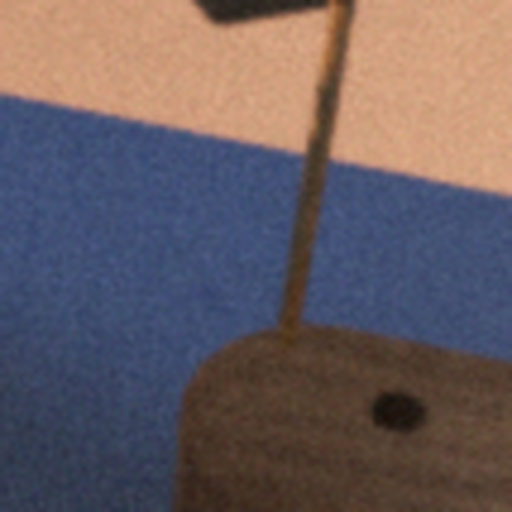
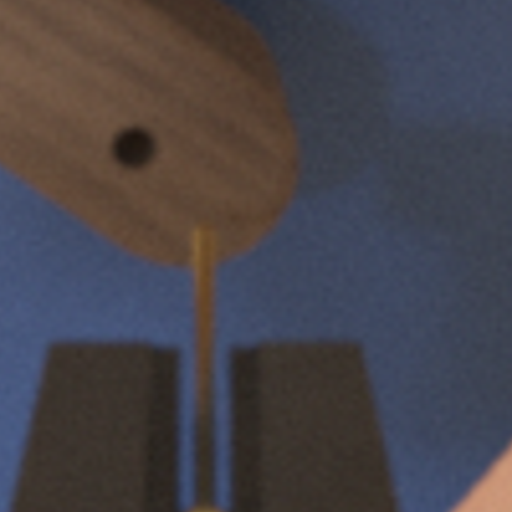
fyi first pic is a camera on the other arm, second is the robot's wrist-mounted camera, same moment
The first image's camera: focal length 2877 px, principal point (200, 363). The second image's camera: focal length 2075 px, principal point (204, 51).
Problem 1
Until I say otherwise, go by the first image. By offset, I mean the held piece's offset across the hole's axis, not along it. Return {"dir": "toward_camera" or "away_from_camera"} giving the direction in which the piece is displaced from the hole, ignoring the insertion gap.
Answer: {"dir": "away_from_camera"}

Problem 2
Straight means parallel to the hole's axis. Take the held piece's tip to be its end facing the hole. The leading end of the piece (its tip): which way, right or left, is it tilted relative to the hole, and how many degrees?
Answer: Left, 3°

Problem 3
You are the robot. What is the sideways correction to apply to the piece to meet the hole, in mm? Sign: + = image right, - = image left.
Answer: +10 mm

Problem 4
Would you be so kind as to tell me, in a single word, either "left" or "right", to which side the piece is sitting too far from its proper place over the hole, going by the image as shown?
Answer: left

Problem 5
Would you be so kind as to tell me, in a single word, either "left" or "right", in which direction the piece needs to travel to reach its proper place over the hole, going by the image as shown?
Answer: right

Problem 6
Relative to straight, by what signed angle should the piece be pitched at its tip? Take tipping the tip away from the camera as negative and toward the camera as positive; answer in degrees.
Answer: -2°

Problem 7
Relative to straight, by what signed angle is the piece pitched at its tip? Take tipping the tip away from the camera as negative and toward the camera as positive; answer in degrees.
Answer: +2°
